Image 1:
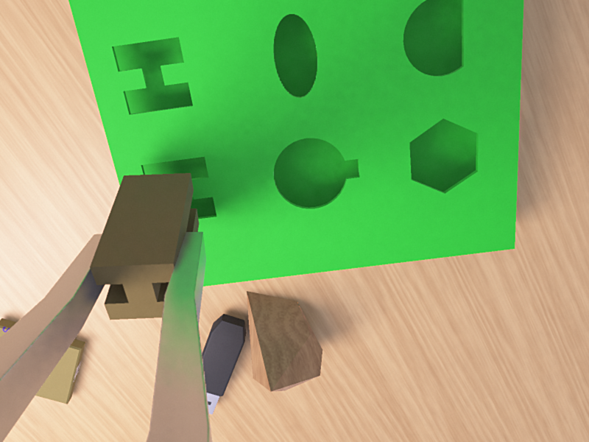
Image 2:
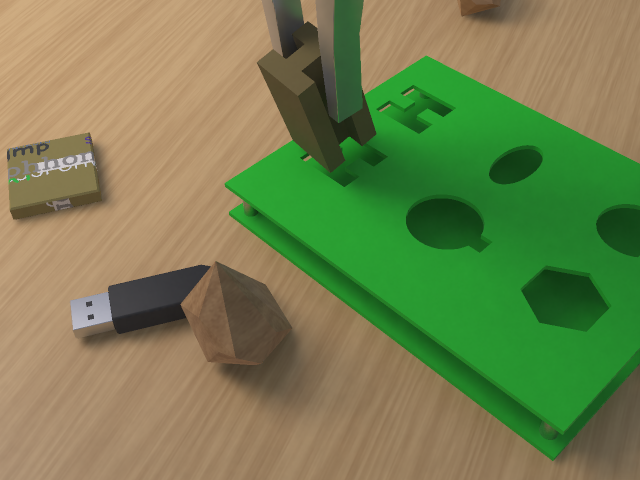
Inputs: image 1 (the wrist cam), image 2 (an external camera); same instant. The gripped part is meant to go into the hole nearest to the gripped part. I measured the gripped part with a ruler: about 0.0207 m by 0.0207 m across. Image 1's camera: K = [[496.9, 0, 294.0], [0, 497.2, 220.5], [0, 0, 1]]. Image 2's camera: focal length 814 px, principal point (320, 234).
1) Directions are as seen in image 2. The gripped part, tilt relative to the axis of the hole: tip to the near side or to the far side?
Far side
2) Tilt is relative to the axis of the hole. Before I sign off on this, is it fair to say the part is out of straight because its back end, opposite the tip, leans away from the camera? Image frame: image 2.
No
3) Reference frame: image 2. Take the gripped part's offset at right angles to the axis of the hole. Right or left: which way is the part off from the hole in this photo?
It's off to the left.
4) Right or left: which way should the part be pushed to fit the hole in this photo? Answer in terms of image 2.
It should be pushed to the right.
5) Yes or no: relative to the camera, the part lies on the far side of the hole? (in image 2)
Yes
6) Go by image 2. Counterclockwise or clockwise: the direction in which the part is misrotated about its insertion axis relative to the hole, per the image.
clockwise
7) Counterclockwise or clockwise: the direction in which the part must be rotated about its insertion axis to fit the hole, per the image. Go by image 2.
counterclockwise
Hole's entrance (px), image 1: (179, 191)
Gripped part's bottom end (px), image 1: (163, 200)
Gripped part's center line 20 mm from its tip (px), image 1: (152, 242)
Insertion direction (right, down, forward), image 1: [-0.01, -0.37, 0.93]
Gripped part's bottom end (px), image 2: (334, 137)
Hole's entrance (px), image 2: (343, 157)
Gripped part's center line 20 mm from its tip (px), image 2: (319, 99)
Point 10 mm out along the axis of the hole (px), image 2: (343, 134)
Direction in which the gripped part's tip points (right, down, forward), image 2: [0.25, 0.50, 0.83]
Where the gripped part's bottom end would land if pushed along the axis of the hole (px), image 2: (334, 152)
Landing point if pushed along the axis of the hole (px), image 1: (167, 194)
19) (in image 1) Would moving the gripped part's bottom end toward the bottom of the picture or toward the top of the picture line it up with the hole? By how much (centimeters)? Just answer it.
0.09 cm up
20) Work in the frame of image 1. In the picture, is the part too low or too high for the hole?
It's too low in the picture.
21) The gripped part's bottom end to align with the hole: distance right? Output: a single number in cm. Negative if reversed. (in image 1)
0.41
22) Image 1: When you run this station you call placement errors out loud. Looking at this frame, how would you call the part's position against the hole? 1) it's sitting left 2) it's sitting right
1
